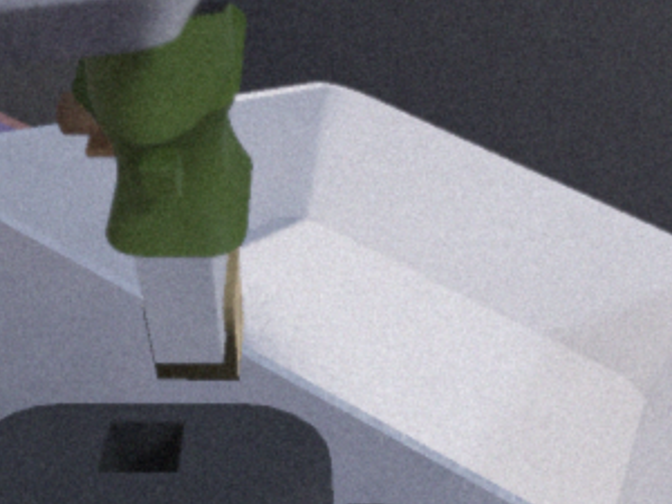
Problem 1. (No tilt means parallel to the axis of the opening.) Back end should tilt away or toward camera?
away
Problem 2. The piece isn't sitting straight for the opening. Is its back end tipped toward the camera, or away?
Toward
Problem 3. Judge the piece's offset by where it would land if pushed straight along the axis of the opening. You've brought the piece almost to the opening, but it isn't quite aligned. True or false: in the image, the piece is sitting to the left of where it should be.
False
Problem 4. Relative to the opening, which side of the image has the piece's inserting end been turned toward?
Right
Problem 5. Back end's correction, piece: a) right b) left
a
